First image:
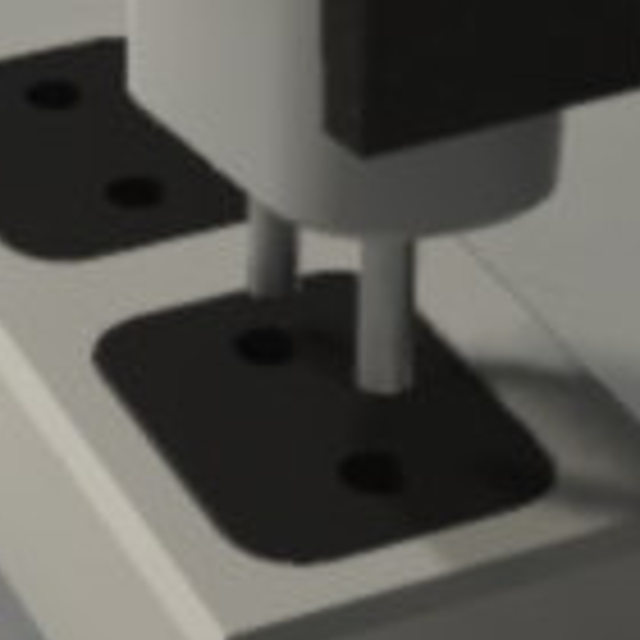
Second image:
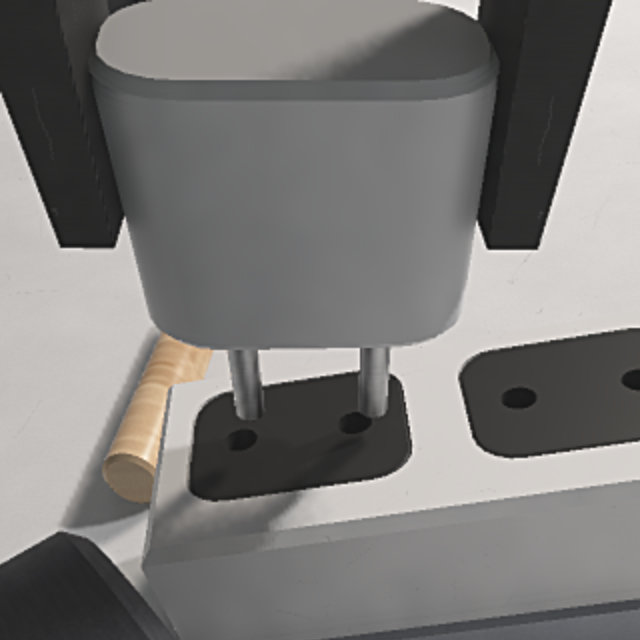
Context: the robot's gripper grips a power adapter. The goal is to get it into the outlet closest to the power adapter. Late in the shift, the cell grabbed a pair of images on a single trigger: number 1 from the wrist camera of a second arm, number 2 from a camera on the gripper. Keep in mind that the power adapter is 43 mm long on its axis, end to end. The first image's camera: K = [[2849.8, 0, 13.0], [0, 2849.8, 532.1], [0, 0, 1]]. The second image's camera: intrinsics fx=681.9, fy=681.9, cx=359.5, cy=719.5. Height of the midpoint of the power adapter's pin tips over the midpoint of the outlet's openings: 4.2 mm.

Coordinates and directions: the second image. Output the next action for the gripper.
Tilt the power adapter's top 8° left and 4° away from the camera, pivoting on its tip. Shift the power adapter 3 mm left and 2 mm away from the camera. Then slide it straight in.

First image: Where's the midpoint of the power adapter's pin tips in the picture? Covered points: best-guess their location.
[326, 338]

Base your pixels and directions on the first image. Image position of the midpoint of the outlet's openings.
[319, 407]

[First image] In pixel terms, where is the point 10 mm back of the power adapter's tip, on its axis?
[330, 225]

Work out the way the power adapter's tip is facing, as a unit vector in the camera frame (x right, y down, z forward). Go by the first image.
[0.02, 0.87, 0.50]

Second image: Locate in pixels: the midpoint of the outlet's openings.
[297, 431]

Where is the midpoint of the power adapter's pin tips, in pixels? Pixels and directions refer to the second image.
[312, 412]

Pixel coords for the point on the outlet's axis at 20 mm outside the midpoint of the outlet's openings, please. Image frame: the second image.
[268, 304]

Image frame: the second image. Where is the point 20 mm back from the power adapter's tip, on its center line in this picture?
[306, 278]

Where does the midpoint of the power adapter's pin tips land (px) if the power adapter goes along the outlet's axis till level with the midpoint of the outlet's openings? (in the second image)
[316, 436]

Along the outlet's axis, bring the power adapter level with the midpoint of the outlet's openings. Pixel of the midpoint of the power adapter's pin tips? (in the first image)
[323, 380]

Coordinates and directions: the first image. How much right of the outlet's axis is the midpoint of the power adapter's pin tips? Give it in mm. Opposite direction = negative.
0

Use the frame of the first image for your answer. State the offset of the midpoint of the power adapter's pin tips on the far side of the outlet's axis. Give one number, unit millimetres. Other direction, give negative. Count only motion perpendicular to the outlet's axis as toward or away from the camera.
+4

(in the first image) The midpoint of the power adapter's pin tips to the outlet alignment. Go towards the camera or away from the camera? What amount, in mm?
4 mm towards
